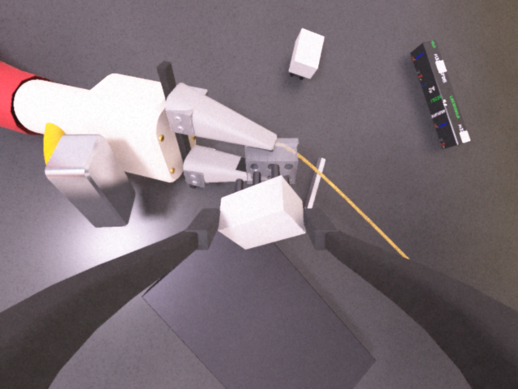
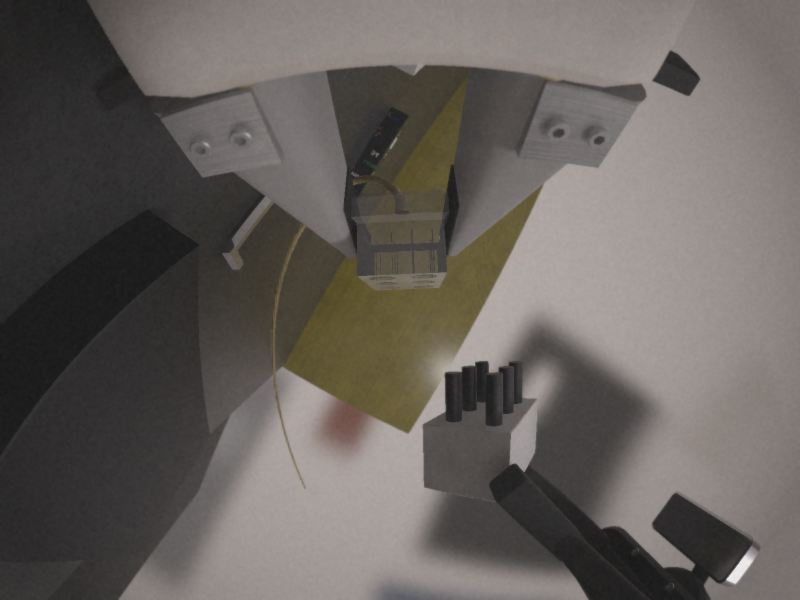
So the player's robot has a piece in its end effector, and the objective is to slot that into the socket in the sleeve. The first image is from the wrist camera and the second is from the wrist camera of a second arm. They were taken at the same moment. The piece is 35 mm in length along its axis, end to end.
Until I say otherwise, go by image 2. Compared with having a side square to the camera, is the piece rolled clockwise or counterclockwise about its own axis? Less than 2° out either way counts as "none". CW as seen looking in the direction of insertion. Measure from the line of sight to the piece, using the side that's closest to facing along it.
Counterclockwise
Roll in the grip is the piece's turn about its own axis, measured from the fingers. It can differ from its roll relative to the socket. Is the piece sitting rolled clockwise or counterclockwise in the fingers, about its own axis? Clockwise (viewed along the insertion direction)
Counterclockwise
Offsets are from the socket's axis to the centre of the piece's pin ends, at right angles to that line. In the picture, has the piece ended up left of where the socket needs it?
No
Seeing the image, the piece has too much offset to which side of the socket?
The right
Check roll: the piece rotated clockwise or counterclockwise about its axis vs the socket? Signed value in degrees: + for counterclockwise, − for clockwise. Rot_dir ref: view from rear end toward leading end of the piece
31
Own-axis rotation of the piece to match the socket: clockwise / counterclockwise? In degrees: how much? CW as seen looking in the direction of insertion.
31° clockwise
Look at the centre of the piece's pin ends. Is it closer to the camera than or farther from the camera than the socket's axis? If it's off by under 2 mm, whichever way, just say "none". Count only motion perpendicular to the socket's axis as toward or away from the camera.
Closer
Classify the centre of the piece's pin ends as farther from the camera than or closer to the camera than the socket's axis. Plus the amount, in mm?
4.6 mm closer
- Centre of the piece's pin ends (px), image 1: (262, 180)
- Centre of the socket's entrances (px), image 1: (271, 173)
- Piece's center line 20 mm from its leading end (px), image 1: (262, 208)
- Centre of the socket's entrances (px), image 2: (404, 282)
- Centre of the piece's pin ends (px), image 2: (487, 366)
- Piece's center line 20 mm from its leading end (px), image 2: (487, 429)
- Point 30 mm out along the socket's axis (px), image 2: (408, 375)
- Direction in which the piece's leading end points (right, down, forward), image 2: [-0.03, -1.00, 0.08]
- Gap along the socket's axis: 27.4 mm
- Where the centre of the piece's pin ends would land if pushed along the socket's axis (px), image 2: (483, 277)
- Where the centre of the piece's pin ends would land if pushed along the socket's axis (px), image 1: (262, 148)
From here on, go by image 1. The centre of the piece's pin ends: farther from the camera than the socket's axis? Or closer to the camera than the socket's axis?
Closer
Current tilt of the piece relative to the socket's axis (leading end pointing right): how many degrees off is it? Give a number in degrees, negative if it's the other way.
0
